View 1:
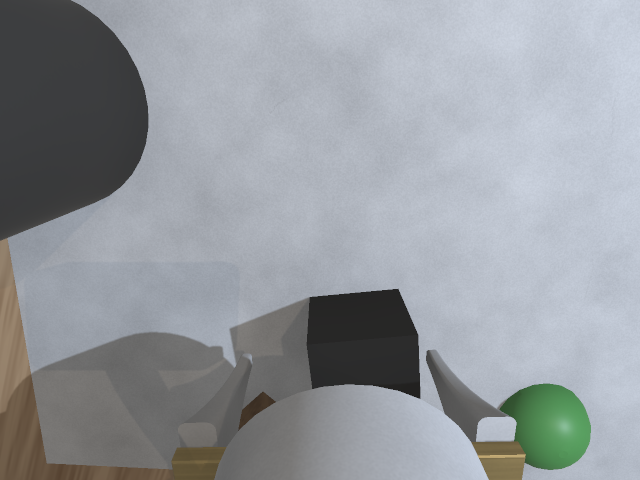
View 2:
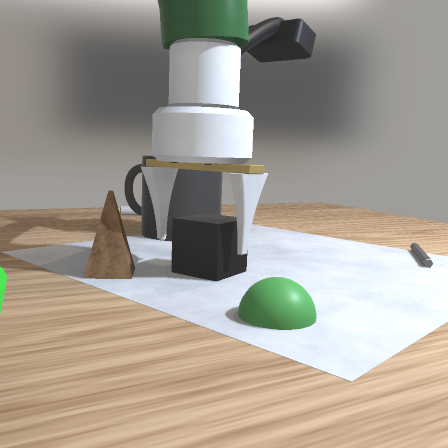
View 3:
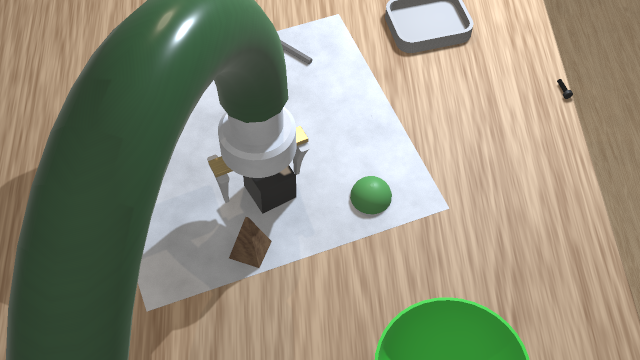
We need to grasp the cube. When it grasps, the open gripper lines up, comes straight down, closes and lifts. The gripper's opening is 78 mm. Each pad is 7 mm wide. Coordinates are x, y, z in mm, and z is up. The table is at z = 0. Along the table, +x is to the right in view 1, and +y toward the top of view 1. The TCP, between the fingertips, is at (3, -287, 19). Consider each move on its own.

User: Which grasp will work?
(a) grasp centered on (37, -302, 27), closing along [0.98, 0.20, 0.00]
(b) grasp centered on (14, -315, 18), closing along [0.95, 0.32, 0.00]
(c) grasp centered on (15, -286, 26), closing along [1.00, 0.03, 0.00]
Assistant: (c)

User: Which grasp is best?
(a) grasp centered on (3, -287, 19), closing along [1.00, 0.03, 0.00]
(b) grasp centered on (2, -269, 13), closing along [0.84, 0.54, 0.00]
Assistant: (a)

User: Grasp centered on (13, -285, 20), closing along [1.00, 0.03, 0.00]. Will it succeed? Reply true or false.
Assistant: true

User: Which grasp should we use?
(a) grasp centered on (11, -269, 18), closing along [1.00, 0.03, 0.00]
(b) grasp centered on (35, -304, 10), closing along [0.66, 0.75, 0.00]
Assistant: (a)

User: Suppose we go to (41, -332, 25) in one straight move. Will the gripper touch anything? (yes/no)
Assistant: no

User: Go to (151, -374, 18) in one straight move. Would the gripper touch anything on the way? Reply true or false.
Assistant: true
